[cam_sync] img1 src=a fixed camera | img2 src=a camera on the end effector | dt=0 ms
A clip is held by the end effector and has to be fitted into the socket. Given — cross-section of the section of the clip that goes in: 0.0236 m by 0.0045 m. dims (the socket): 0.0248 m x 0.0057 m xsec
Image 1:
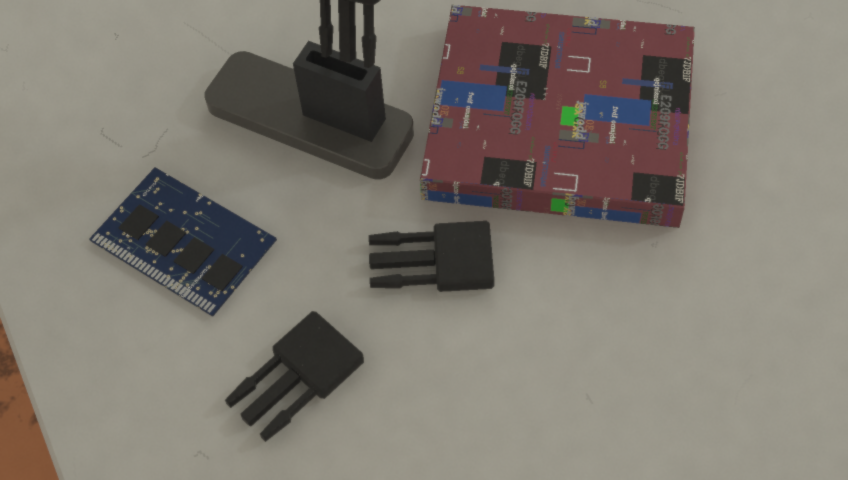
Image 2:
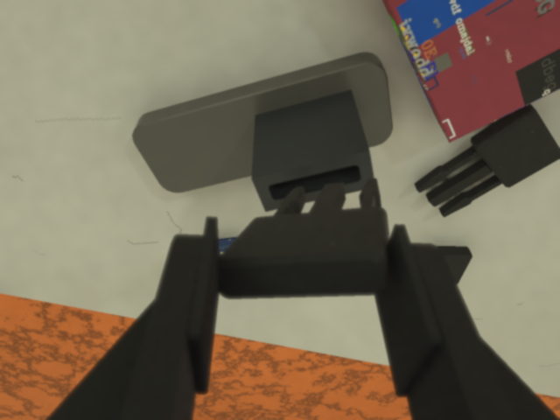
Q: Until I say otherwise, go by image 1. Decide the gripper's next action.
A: Swing the clip's tail end 6 deg left and 26 deg closer to the camera, pivoting on its leading end. Roll it 2 deg counterclockwise, as seen from its tail end. Move the clip 5 mm left and 3 mm farther from the camera. Then slide it straight in.

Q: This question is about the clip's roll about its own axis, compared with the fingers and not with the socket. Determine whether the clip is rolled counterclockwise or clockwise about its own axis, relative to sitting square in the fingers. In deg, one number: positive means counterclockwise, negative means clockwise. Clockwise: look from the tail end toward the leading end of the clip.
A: 14
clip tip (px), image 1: (347, 60)
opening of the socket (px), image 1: (336, 65)
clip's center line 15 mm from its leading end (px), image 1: (347, 23)
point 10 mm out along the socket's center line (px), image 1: (333, 48)
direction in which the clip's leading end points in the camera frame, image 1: [-0.01, 0.85, 0.53]
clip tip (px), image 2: (335, 191)
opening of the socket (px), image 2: (314, 183)
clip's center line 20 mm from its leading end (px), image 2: (322, 218)
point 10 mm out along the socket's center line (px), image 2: (317, 208)
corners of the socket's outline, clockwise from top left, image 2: (267, 185), (358, 164), (361, 180), (273, 201)
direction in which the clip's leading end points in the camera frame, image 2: [0.26, -0.35, 0.90]
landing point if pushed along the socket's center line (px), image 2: (333, 177)
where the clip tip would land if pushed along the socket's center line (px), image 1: (349, 69)

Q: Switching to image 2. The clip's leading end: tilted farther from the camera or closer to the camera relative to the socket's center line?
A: farther

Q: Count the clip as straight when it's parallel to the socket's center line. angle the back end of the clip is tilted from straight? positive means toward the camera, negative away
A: +25°
